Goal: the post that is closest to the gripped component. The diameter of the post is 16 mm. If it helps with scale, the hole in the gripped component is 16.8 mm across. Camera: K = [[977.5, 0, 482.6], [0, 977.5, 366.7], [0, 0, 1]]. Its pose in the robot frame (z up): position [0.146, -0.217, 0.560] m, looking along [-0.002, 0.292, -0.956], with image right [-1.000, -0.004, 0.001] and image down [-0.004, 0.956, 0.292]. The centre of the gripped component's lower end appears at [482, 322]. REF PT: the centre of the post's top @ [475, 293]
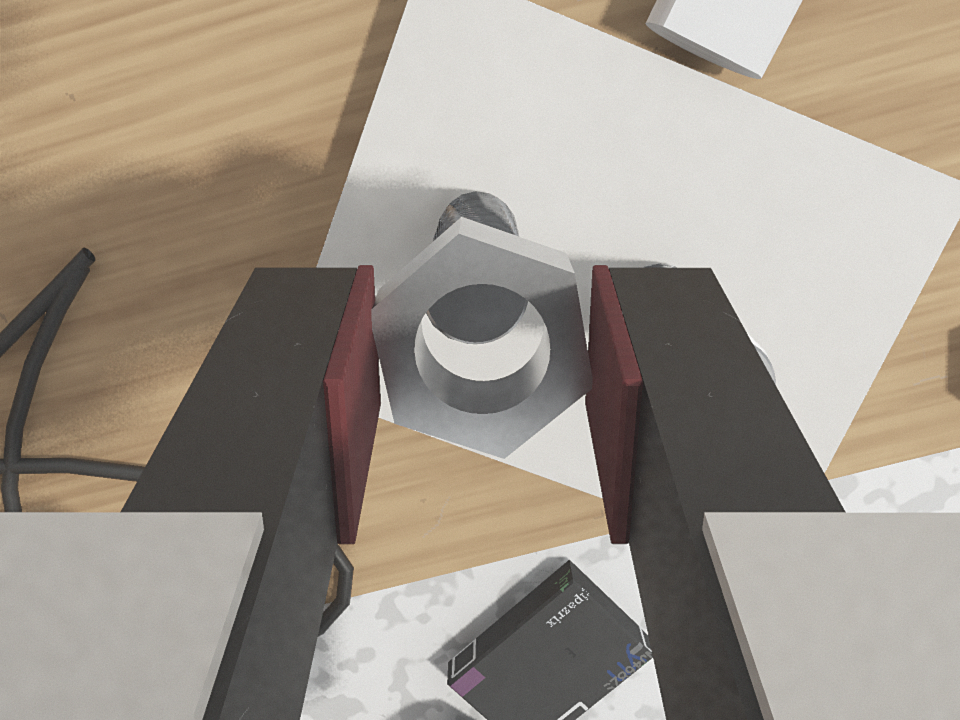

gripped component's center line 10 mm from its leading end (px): [482, 342]
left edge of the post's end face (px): [425, 293]
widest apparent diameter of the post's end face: 101 px
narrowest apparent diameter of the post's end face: 98 px
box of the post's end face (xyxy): [425, 243, 525, 342]
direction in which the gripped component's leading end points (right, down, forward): [0.00, -0.30, 0.95]
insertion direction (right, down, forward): [0.00, -0.29, 0.96]
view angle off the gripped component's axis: 15°
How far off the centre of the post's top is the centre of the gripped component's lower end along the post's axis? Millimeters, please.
Unclear when looking along the axis: probably 2 to 17 mm. A look from the side would help.
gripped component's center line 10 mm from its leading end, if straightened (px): [482, 342]
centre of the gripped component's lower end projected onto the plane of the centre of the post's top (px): [482, 310]
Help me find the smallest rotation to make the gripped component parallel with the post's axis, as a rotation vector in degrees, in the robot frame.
[0, 0, 0]
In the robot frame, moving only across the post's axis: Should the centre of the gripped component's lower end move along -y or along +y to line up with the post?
-y
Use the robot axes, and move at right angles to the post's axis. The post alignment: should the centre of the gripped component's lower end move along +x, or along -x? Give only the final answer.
+x
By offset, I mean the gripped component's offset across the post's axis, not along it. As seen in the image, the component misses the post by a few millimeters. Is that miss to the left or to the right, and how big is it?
To the right, 1.0 mm
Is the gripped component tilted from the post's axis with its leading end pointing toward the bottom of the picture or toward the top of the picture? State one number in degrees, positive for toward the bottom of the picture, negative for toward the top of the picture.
0
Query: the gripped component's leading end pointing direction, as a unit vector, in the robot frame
[0.00, 0.00, -1.00]
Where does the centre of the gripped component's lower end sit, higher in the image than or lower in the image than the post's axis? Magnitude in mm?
2.4 mm lower
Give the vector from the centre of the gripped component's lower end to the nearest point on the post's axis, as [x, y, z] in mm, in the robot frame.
[1.0, -2.4, 0.0]
